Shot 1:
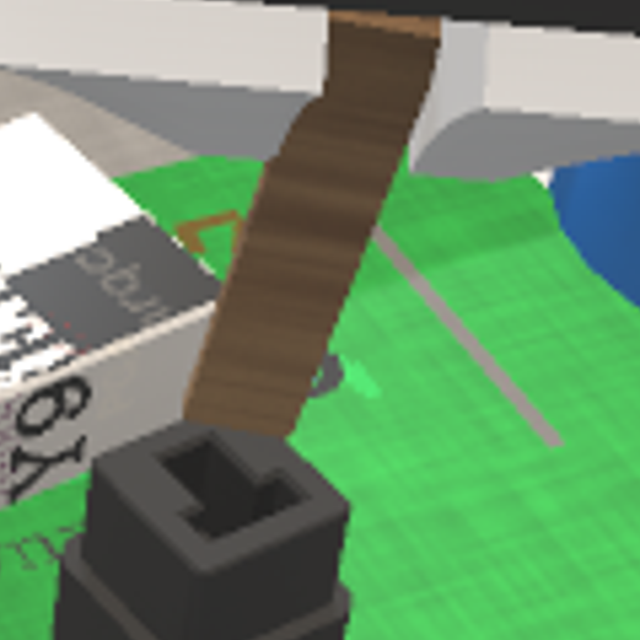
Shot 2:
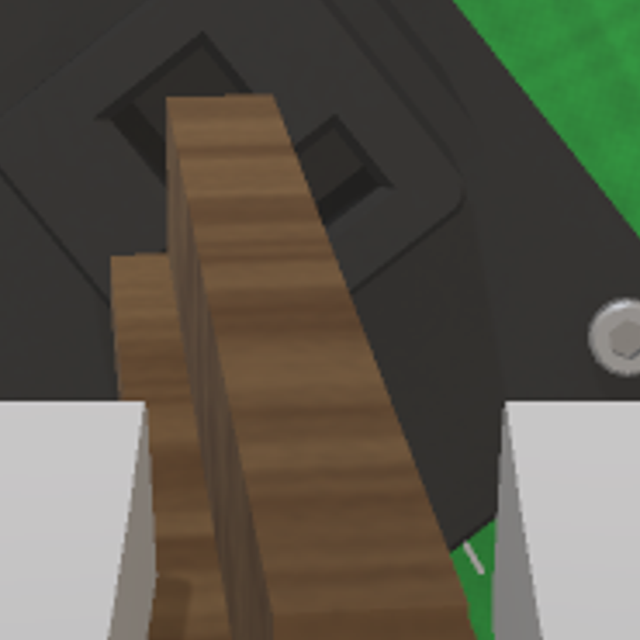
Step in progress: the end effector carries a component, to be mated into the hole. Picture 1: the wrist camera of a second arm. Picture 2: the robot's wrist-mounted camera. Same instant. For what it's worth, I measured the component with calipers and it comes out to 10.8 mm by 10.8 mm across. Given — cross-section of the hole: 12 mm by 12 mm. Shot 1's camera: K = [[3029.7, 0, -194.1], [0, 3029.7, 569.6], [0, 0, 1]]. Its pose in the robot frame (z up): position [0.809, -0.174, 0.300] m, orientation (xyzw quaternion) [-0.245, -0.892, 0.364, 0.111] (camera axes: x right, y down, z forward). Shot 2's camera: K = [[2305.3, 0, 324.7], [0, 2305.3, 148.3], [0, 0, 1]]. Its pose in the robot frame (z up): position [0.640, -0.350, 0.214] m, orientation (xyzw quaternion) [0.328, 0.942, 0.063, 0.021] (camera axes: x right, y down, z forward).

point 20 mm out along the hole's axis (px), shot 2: (207, 231)
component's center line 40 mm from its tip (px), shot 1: (344, 100)
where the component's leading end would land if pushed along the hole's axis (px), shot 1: (223, 480)
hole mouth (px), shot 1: (220, 481)
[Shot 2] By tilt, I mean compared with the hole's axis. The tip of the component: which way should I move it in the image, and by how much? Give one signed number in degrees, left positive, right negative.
-7°
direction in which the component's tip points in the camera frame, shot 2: [-0.12, -0.27, 0.96]
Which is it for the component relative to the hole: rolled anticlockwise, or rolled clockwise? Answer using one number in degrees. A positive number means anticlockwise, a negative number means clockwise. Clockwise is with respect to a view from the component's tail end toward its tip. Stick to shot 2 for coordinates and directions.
-38
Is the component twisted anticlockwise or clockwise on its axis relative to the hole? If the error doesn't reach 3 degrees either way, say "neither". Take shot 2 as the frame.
clockwise
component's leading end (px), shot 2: (220, 202)
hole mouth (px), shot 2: (224, 170)
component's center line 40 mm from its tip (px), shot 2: (310, 563)
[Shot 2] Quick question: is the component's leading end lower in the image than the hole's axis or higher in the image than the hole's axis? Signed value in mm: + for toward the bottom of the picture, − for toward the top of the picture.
-0.2
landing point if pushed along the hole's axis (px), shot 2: (229, 166)
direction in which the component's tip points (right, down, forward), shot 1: [-0.12, 0.58, 0.81]
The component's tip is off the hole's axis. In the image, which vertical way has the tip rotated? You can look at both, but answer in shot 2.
Up
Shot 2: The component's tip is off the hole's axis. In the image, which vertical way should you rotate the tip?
Down
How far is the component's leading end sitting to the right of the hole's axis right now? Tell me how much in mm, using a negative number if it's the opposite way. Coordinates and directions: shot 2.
0.3
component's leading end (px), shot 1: (238, 387)
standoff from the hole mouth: 12.6 mm
